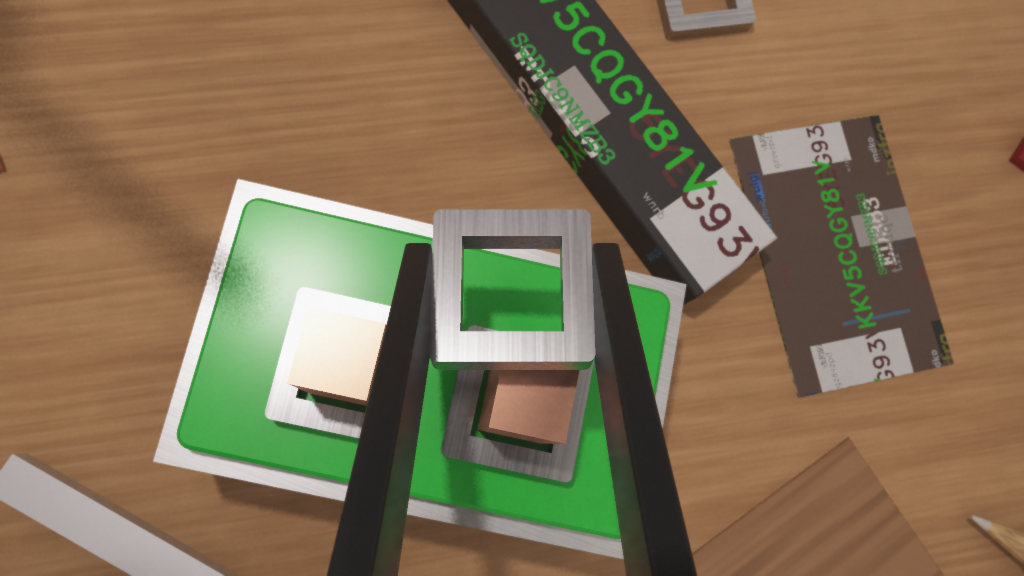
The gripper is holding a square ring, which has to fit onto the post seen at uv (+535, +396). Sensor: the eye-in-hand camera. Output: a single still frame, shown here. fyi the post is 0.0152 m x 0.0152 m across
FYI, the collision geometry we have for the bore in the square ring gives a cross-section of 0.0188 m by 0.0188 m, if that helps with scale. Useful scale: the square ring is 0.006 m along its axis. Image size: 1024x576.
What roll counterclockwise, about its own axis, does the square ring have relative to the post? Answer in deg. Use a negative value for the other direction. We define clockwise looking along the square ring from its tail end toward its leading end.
11

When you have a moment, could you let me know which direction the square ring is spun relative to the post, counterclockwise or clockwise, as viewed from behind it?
Counterclockwise

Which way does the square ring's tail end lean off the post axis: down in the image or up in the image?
up

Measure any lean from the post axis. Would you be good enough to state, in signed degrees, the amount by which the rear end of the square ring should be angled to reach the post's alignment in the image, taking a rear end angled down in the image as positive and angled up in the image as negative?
+8°

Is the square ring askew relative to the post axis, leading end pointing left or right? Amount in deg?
right, 6°

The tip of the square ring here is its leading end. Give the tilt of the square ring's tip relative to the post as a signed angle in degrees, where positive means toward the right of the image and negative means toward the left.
+6°

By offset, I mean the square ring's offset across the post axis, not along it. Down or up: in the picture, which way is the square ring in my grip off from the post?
up
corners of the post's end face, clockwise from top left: x=505, y=350, x=580, y=366, x=565, y=443, x=488, y=427
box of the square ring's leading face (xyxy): [431, 223, 592, 370]
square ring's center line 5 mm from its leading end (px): x=511, y=285
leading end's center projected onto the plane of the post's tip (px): x=509, y=298
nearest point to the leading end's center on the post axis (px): x=538, y=395
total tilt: 11°
